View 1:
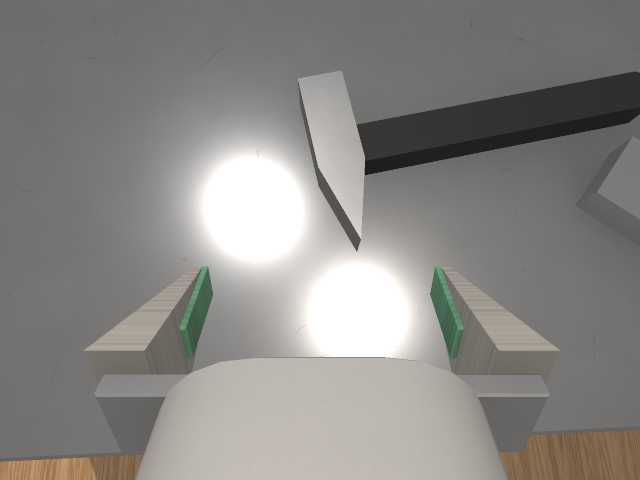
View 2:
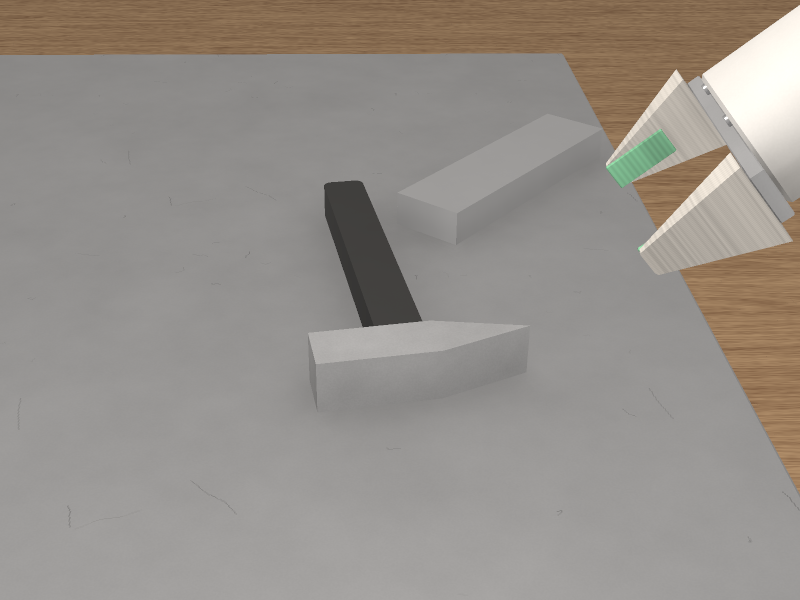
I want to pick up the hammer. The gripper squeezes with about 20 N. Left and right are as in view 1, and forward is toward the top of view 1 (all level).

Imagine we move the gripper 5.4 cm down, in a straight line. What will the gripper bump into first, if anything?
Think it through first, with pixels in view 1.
Path of the gripper's tip: [321, 280] to [321, 302]
Height above the table: 9.1 cm to 3.7 cm
Nothing is in the way.
Answer: Nothing
